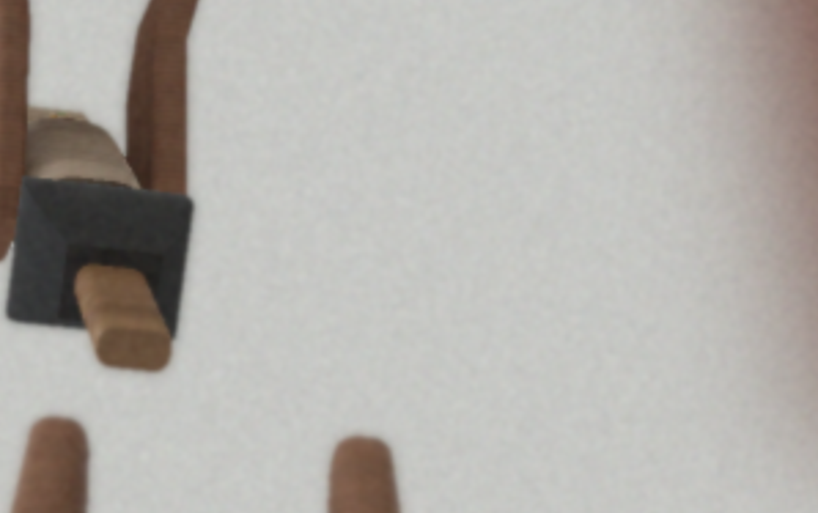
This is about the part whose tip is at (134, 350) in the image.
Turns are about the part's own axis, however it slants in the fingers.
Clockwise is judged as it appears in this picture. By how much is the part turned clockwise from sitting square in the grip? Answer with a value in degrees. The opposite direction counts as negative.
0.0
